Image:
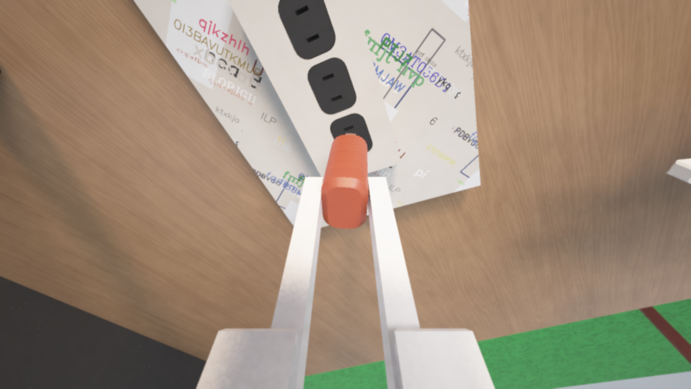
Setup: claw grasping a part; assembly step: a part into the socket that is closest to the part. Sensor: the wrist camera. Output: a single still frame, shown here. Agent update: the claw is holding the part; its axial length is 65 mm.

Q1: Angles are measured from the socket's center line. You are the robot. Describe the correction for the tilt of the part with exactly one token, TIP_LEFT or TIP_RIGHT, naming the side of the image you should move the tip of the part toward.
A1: TIP_LEFT

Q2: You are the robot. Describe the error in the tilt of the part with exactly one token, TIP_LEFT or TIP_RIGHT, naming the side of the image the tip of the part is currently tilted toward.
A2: TIP_RIGHT

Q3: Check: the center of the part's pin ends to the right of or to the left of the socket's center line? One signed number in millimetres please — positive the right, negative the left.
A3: -1

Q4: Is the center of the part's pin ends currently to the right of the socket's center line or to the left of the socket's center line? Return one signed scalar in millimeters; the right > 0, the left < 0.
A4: -1

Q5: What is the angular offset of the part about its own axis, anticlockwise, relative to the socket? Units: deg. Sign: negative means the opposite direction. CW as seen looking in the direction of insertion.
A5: -21

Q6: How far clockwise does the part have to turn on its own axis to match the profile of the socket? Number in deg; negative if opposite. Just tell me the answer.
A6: -21

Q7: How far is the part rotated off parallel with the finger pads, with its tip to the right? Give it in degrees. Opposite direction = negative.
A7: +3

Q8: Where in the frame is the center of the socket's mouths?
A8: (351, 137)

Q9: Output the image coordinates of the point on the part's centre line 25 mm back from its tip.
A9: (348, 163)

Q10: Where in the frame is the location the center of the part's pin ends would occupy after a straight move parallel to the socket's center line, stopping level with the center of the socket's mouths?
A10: (350, 137)
